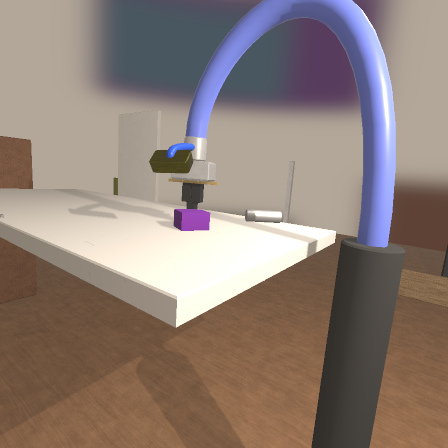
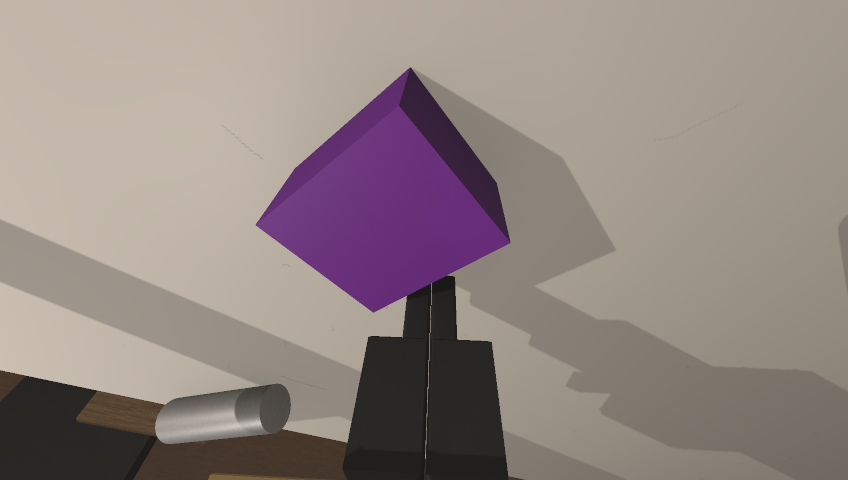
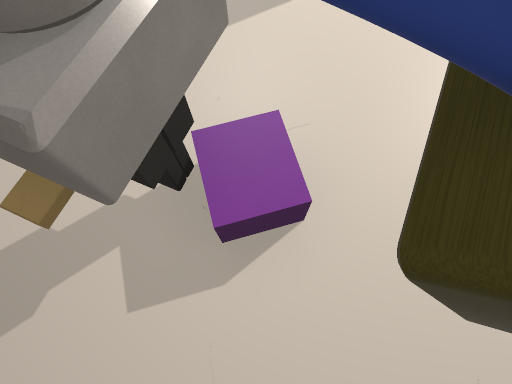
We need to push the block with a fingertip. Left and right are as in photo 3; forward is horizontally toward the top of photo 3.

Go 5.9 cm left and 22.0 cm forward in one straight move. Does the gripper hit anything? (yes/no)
yes
